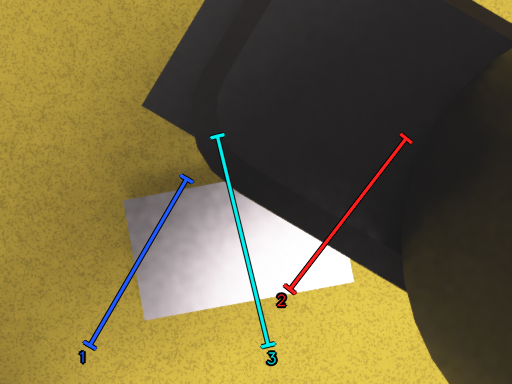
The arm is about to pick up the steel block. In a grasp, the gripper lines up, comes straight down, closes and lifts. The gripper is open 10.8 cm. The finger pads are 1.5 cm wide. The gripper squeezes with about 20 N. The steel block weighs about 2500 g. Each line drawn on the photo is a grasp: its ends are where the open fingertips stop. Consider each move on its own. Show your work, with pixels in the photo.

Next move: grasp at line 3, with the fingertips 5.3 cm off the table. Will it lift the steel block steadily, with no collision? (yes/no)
Open fingertips: (217, 136) and (268, 345)
Way in: clear.
Between the pads: nothing. They close 0.6 cm short of it.
Answer: no

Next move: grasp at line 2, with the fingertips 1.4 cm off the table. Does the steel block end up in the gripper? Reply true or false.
Open fingertips: (289, 289) and (406, 138)
Way in: a finger hits the steel block at (281, 288).
Answer: false
